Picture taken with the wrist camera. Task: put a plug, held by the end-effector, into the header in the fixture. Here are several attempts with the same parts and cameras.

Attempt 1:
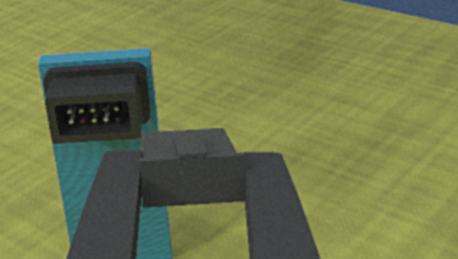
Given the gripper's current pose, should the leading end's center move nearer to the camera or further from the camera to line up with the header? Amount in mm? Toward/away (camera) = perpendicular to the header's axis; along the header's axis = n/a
further, 13.6 mm
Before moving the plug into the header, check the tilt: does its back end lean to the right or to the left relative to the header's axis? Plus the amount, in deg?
right, 3°
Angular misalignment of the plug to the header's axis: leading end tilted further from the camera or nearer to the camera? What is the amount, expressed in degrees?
further, 18°
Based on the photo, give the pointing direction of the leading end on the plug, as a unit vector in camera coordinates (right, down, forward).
[-0.05, -0.16, 0.99]

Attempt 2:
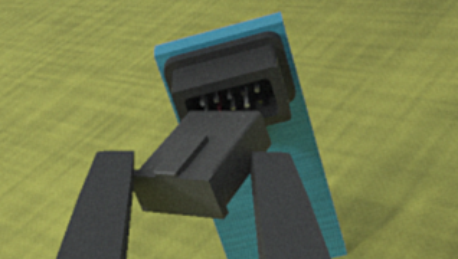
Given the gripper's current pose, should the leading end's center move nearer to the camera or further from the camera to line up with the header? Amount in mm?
nearer, 2.2 mm
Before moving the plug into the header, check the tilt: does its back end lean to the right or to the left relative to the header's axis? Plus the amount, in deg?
left, 30°
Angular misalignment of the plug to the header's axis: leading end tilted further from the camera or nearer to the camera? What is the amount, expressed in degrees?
nearer, 6°
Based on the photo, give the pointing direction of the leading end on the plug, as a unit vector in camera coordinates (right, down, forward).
[0.52, -0.52, 0.68]

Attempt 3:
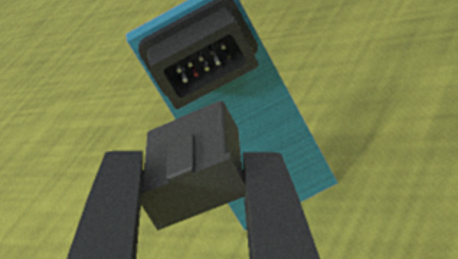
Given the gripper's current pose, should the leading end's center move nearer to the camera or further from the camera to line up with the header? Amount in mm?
nearer, 1.0 mm
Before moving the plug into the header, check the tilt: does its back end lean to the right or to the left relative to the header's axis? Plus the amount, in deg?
left, 8°
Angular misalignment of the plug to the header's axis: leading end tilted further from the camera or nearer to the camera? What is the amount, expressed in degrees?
0°
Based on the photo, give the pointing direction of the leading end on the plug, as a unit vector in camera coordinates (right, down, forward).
[0.04, -0.45, 0.89]

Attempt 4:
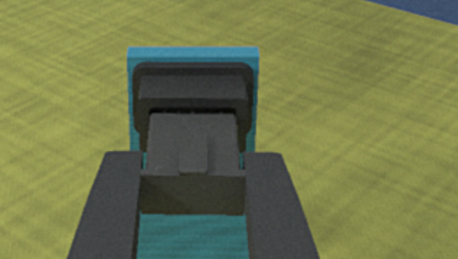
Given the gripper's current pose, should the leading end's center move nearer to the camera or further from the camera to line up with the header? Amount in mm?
0.0 mm
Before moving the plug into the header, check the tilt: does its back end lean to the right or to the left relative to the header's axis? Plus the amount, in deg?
0°
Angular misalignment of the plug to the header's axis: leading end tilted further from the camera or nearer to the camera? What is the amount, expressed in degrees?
0°
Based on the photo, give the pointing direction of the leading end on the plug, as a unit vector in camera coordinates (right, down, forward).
[0.04, -0.45, 0.89]

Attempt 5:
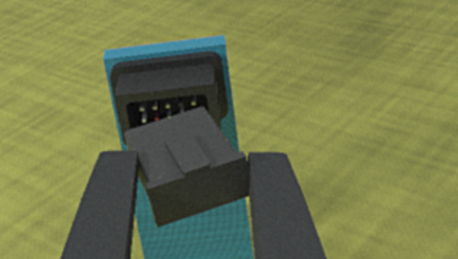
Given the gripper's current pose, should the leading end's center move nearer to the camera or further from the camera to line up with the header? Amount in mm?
further, 4.0 mm
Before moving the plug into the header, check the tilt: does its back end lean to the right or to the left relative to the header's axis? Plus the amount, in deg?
right, 17°
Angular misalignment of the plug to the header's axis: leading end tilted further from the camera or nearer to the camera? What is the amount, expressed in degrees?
further, 4°
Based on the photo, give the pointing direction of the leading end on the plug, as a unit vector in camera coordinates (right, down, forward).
[-0.26, -0.38, 0.88]

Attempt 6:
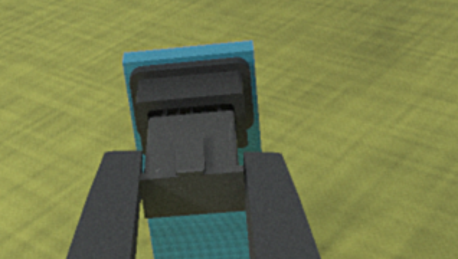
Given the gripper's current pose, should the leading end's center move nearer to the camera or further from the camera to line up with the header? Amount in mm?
further, 0.3 mm
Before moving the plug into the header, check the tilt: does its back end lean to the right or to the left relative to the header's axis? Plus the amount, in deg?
0°
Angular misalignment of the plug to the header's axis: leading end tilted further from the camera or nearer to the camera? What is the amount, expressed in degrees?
0°
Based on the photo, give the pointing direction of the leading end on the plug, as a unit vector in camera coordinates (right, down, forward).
[0.04, -0.45, 0.89]

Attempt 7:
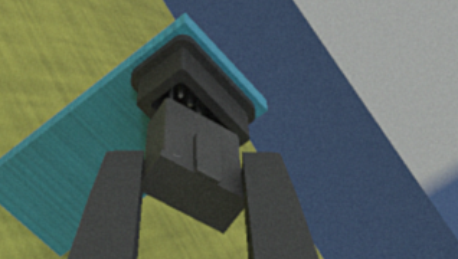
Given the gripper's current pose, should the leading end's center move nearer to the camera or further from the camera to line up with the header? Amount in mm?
further, 0.3 mm
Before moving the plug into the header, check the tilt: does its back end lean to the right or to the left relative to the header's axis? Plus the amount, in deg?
0°
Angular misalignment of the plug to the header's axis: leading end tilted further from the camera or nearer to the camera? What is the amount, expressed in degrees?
0°
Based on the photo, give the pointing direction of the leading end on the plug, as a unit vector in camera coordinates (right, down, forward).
[0.04, -0.45, 0.89]

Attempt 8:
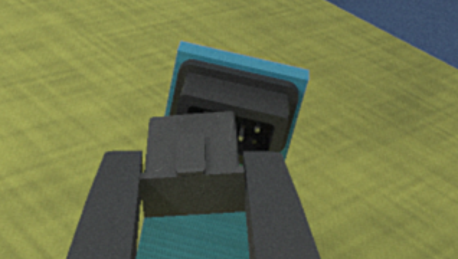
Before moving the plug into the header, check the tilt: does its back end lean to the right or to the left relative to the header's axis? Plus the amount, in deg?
right, 8°
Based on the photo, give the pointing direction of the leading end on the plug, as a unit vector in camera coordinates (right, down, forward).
[0.04, -0.45, 0.89]
